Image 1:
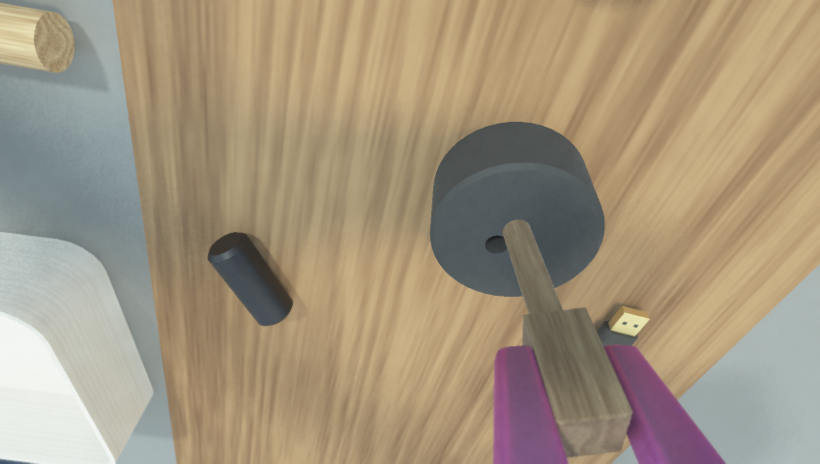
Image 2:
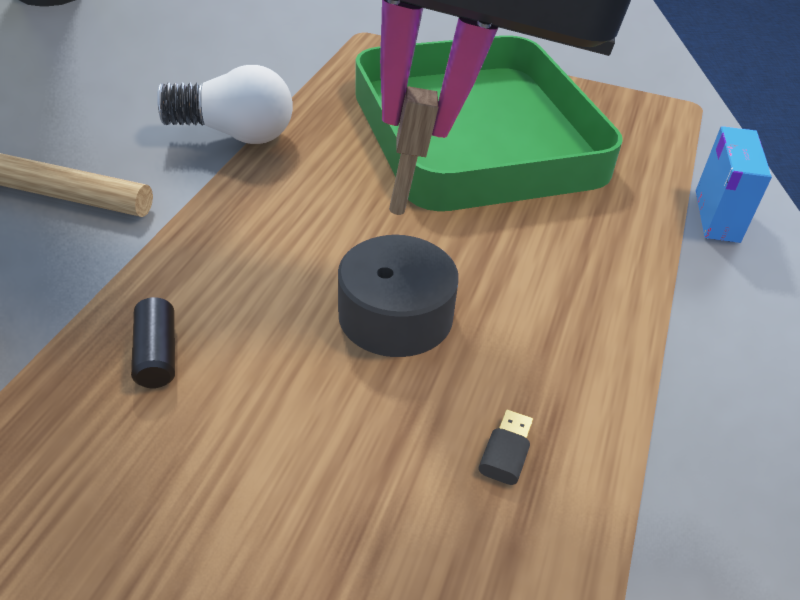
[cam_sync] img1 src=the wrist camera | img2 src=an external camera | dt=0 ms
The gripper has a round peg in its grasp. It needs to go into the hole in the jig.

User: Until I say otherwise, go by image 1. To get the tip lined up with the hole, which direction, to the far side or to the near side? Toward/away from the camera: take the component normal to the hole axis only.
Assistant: Far side
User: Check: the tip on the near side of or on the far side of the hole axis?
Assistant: Near side
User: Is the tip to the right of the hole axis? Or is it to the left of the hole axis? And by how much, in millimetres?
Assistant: 6 mm right
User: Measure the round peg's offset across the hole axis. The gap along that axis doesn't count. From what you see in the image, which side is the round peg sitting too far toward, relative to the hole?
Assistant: The right
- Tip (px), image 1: (516, 230)
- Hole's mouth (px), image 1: (496, 244)
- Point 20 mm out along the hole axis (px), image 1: (500, 287)
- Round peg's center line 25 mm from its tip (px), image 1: (540, 296)
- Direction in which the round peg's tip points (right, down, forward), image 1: [-0.05, -0.62, 0.78]
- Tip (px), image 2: (397, 209)
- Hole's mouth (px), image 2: (385, 272)
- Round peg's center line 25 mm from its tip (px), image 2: (406, 166)
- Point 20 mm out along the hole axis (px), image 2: (386, 239)
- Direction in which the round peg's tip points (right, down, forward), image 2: [-0.18, 0.70, 0.70]
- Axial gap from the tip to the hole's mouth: 20 mm
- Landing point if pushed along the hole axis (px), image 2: (395, 243)
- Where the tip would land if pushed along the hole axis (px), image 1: (510, 189)
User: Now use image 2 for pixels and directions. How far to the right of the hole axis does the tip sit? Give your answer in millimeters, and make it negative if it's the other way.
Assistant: 4
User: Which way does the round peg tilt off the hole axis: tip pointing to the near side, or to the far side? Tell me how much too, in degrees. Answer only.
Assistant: 0.8 degrees to the far side
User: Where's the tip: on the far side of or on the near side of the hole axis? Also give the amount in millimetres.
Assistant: 22 mm to the far side
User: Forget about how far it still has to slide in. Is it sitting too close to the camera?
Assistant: No
